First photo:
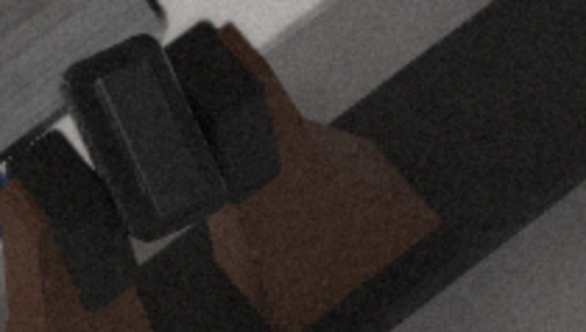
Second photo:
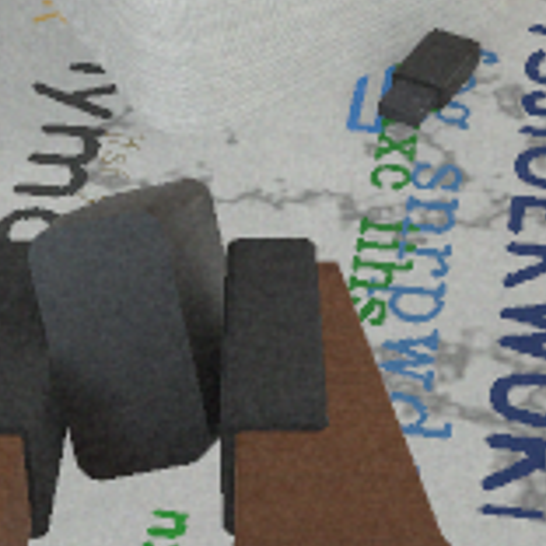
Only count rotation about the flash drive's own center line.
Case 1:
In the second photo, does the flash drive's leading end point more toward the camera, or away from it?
Away
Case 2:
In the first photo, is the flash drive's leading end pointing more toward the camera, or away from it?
Toward
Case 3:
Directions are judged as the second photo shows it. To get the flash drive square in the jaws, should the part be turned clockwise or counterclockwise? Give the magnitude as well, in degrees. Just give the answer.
12° clockwise
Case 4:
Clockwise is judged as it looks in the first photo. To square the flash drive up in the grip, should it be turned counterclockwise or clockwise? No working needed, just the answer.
Counterclockwise
